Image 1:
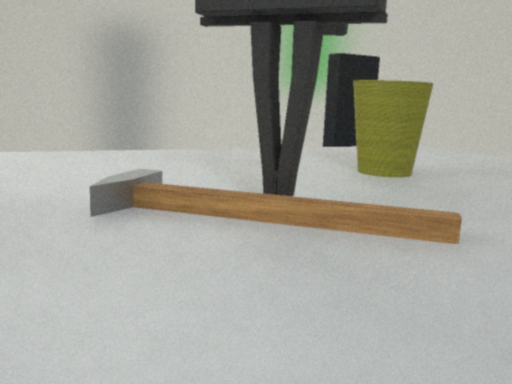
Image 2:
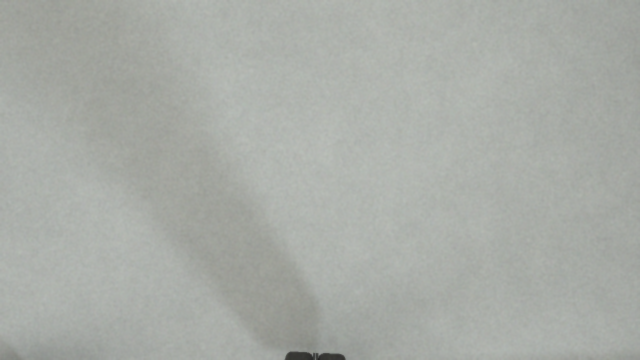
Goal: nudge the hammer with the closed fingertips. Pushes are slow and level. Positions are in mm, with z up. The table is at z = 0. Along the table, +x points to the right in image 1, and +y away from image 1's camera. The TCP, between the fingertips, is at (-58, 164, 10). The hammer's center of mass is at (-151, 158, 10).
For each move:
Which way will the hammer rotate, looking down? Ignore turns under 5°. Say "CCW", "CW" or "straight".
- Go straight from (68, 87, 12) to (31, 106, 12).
straight
